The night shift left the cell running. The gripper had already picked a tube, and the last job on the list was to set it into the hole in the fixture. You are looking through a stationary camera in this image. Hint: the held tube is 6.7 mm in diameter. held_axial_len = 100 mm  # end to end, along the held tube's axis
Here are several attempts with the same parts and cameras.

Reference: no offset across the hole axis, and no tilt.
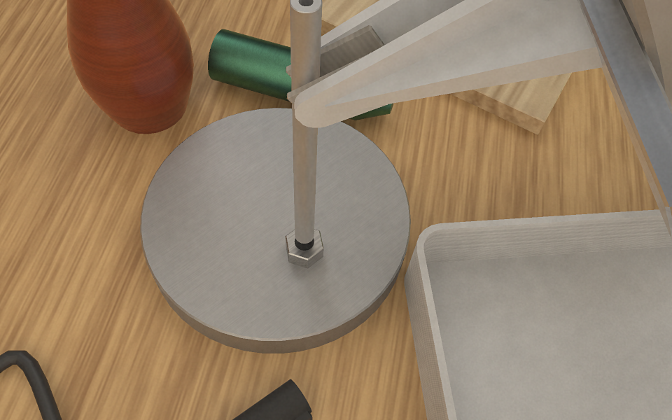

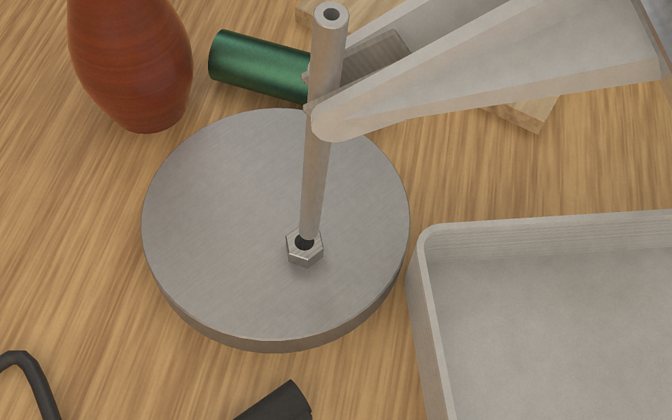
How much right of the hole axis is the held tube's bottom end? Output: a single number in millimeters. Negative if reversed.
1
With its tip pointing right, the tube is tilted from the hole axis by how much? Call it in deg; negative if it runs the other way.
-2

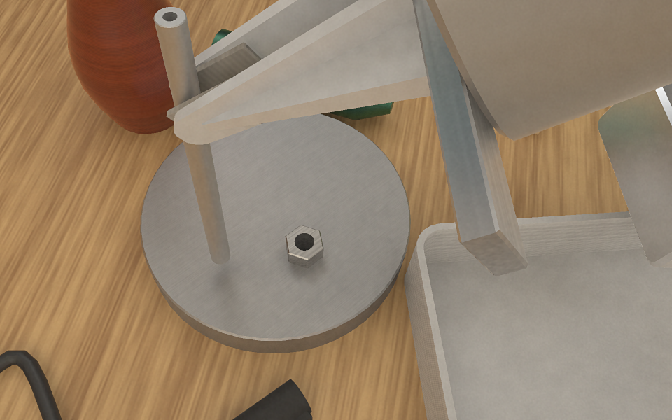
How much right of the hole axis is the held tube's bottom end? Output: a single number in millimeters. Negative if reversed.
-30
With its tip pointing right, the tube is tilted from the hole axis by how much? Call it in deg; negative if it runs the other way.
-1

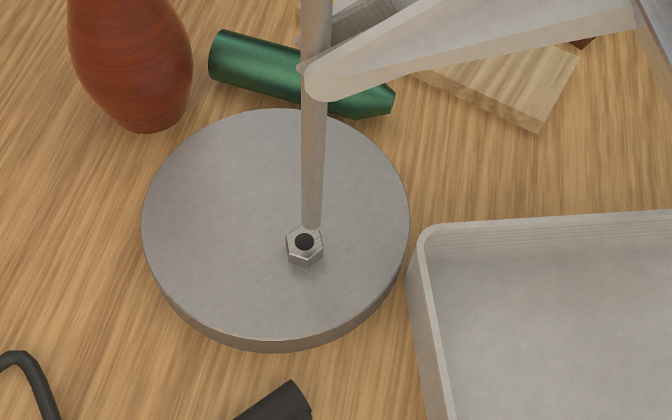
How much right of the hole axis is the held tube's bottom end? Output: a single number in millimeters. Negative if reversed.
2
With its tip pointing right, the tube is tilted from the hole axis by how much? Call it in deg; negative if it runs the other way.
0

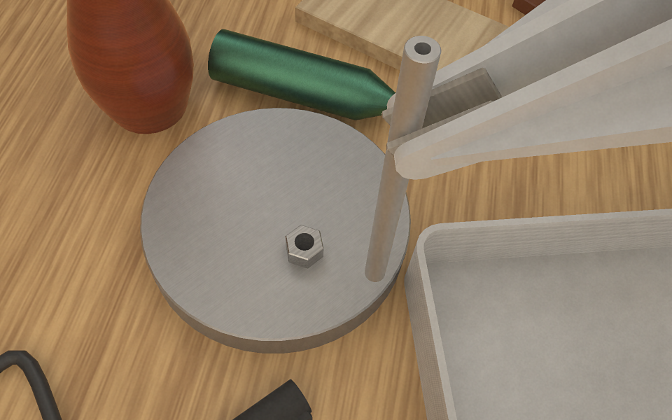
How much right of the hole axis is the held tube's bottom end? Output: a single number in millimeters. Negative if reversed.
25
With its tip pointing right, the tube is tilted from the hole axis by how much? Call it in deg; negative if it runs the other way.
1

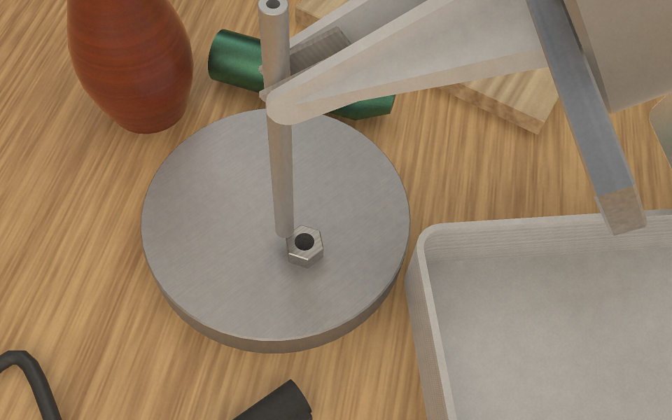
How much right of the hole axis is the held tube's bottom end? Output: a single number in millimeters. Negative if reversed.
-7
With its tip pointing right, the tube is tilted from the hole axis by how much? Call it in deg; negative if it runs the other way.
0

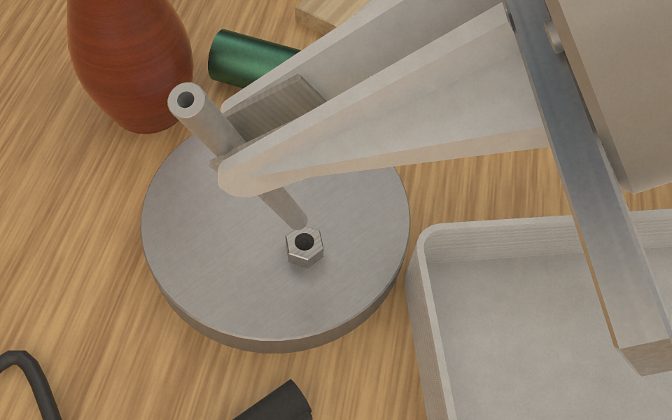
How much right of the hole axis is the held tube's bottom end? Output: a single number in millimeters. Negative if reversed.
-2
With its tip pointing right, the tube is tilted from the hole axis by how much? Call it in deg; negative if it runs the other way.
11

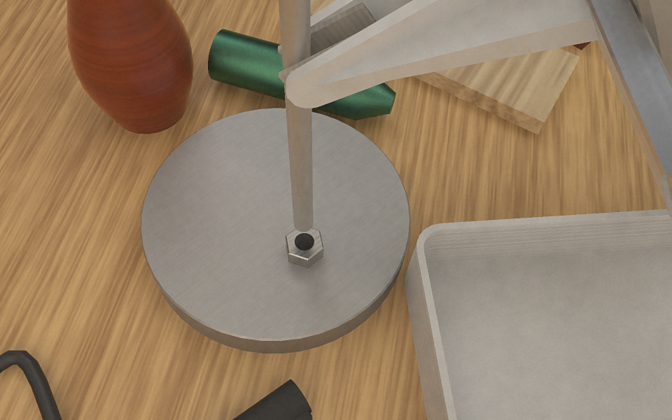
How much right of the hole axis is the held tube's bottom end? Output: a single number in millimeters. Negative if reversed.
0
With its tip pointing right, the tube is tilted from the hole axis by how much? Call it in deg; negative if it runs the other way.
1
